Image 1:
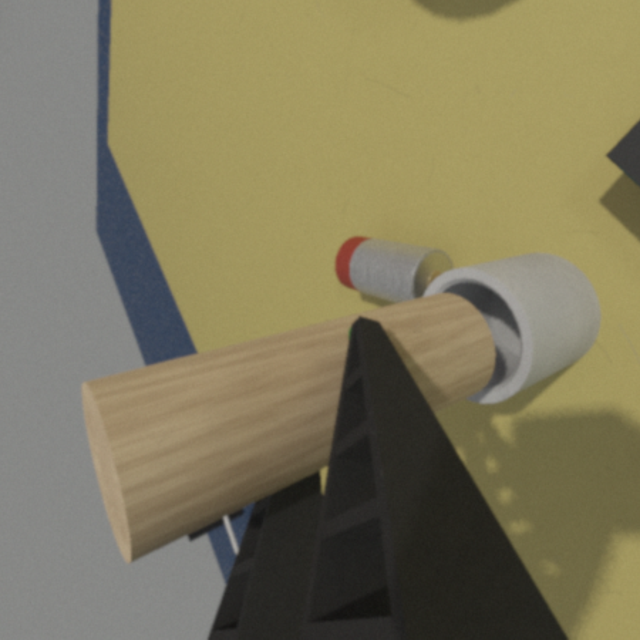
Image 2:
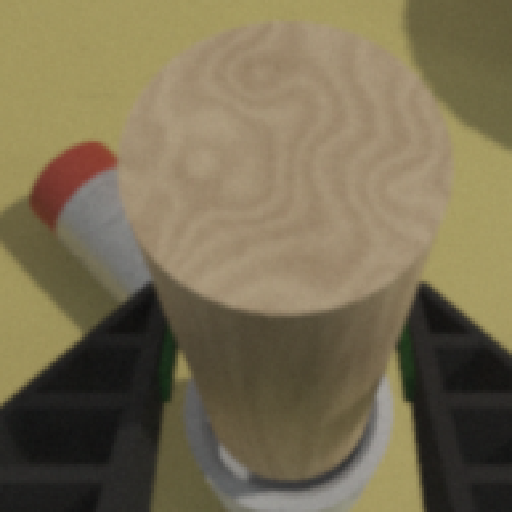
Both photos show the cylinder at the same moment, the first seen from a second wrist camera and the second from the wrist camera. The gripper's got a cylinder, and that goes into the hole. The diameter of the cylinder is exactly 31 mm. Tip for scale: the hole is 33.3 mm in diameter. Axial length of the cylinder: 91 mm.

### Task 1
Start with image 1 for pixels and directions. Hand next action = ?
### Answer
It's lined up and straight, so guide it straight in.
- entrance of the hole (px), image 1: (468, 336)
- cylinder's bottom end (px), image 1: (449, 344)
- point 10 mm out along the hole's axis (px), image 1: (447, 344)
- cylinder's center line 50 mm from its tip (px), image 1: (306, 396)
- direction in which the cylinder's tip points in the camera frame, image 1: [0.78, -0.17, 0.61]
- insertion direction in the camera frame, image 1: [0.78, -0.17, 0.61]
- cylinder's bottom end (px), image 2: (288, 397)
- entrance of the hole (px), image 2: (288, 407)
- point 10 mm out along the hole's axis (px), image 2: (288, 394)
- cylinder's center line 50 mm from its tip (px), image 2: (287, 308)
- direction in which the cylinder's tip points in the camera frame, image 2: [0.00, 0.39, 0.92]
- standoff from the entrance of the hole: 9.4 mm
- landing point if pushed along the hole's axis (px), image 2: (288, 409)
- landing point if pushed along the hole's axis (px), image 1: (469, 337)
